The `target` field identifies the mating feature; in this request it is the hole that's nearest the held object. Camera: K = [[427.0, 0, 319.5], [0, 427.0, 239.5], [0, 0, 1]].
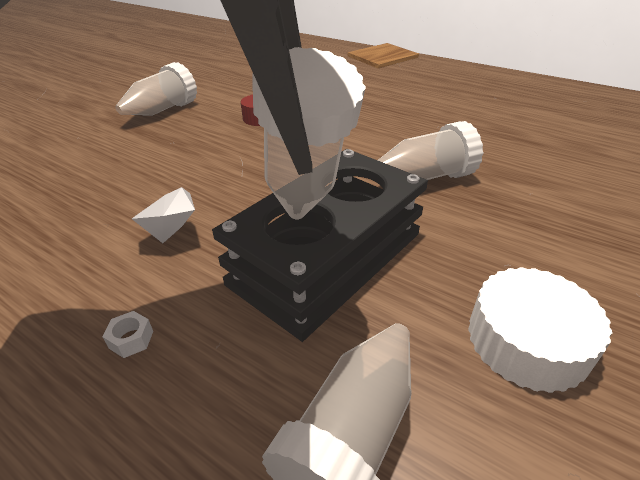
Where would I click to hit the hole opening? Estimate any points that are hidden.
(298, 220)
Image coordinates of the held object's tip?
(296, 212)
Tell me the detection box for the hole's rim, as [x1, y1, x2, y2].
[263, 200, 333, 243]
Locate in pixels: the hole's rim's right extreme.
(333, 218)
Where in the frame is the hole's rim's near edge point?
(300, 243)
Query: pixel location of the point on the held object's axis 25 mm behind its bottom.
(300, 173)
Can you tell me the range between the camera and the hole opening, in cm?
19.0 cm
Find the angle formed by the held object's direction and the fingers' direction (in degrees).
24
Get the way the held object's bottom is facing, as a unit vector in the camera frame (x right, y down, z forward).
[-0.10, 0.55, 0.83]
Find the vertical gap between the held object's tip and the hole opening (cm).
0.51
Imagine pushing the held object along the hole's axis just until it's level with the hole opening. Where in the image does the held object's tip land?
(297, 222)
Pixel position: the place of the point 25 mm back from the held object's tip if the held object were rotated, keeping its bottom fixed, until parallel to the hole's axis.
(293, 162)
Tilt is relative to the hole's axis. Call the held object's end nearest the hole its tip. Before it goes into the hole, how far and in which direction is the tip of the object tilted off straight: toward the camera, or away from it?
17° away from the camera
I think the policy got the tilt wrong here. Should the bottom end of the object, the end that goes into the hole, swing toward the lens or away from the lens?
toward
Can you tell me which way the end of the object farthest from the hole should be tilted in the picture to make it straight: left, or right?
Left
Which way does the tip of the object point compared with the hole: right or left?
Left
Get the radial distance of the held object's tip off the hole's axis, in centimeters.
0.13
